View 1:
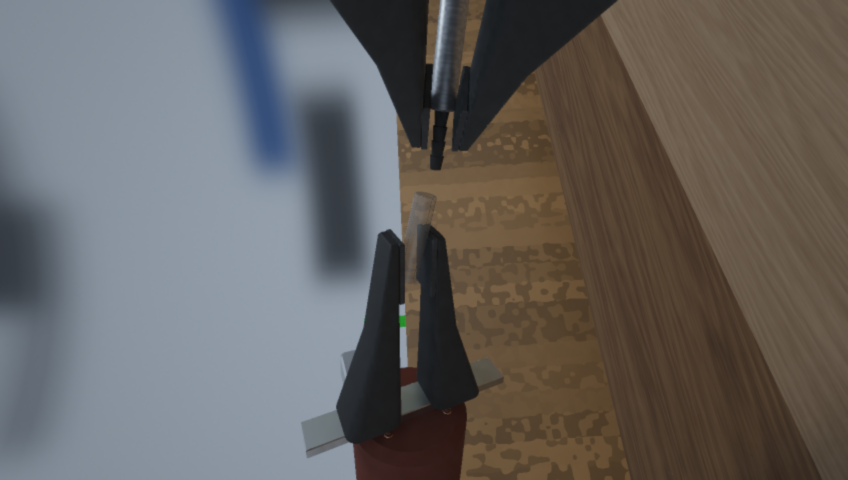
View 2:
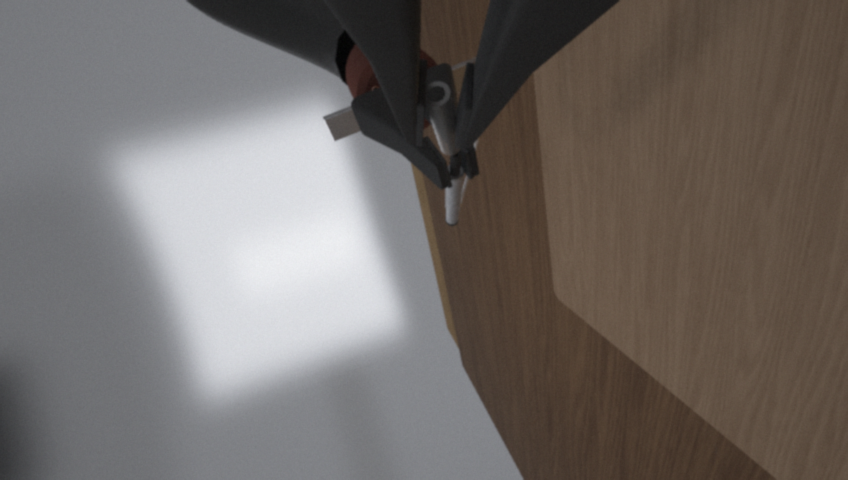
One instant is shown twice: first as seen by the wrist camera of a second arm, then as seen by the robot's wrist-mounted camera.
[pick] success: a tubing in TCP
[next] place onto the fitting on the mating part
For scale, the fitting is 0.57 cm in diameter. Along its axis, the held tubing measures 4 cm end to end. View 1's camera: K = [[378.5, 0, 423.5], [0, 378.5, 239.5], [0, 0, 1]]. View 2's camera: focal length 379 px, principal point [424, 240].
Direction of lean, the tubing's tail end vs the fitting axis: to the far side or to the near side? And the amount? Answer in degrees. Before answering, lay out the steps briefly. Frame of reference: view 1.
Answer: Leading end at [425, 194]
30 mm back along its center line: [411, 259]
If it were straight, that would be at [419, 258]
The difference has a component of 2.3 px to the near side
At about 1.05 px/mm, that's 2.3 / 1.05 = 2.2 mm
Its tail end leans asin(2.2 / 30) = 4° that way, so its leading end points to the far side
Answer: 4° to the near side

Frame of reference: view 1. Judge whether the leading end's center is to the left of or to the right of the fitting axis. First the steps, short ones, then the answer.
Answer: Leading end at [425, 194], fitting at [435, 169]
Gap along the axis ≈ 11.1 mm
Pushed straight on, it lands at [428, 168]
Its miss has a component of 6.6 px left
Scale that way ≈ 2.49 px/mm
Offset = 6.6 / 2.49 = 2.7 mm
Answer: left

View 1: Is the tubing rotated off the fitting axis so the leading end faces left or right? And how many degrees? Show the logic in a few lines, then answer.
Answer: Leading end at [425, 194]
30 mm back along its center line: [411, 259]
If it were straight, that would be at [419, 258]
The difference has a component of 7.8 px left
At about 2.25 px/mm, that's 7.8 / 2.25 = 3.5 mm
Its tail end leans asin(3.5 / 30) = 7° that way, so its leading end points right
Answer: 7° right

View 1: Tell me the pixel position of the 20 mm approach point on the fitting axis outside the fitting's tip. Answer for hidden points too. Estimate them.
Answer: [430, 215]

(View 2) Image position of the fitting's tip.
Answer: [455, 153]

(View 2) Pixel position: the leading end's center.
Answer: [450, 145]

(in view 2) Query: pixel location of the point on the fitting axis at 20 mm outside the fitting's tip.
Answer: [457, 133]

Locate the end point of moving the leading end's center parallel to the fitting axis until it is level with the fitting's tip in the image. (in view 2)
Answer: [450, 155]
